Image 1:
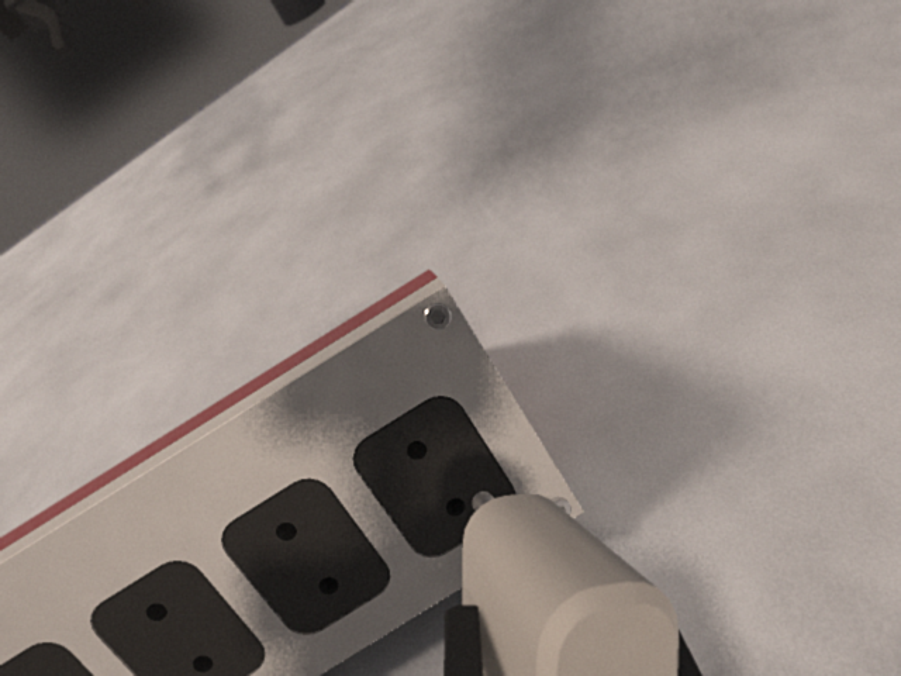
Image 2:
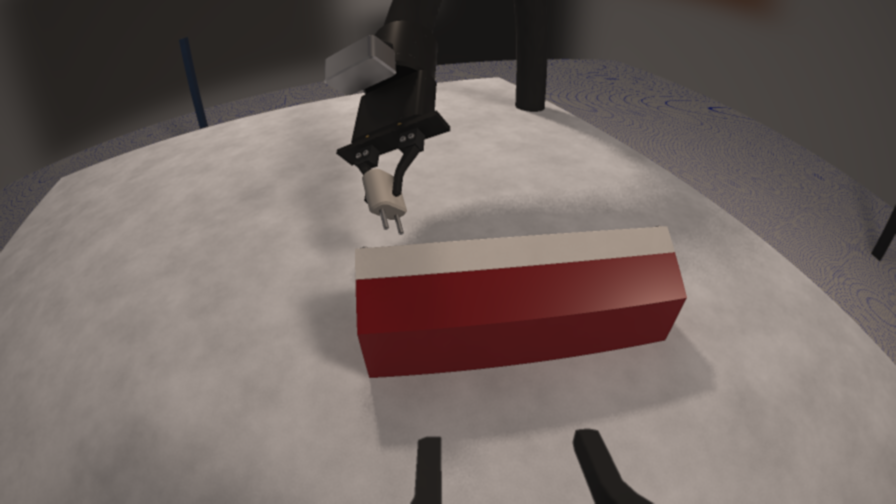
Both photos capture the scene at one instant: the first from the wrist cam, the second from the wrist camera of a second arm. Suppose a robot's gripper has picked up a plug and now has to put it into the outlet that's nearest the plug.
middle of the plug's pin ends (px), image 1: (481, 546)
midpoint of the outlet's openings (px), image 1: (436, 479)
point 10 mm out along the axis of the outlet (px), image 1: (439, 497)
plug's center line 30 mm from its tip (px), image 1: (543, 635)
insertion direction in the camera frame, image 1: [-0.11, -0.19, 0.98]
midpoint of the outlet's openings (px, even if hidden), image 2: (403, 267)
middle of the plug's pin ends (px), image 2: (394, 231)
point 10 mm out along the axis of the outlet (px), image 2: (402, 254)
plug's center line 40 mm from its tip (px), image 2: (382, 187)
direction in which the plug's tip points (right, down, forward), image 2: [0.28, 0.90, -0.33]
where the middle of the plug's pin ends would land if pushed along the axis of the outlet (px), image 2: (396, 269)
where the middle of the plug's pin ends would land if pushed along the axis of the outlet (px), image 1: (461, 479)

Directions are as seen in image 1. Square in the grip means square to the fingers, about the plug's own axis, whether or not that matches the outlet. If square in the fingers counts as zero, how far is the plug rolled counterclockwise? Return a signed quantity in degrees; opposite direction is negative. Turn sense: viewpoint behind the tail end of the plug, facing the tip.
-0.3

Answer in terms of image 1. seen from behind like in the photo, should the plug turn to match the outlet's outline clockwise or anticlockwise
anticlockwise

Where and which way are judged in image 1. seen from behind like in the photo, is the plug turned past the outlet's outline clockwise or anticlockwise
clockwise

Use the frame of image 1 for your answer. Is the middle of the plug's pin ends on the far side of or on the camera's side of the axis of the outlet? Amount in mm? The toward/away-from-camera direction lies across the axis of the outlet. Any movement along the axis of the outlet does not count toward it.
far side, 1.7 mm

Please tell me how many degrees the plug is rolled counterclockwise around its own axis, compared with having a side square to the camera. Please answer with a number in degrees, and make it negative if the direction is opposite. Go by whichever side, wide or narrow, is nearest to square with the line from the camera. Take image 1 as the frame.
-34.0

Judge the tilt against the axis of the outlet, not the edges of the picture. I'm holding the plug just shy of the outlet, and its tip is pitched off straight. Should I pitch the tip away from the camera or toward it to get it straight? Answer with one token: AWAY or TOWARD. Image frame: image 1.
TOWARD

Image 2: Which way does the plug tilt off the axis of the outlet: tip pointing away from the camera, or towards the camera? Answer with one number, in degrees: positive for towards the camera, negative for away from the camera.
-0.7
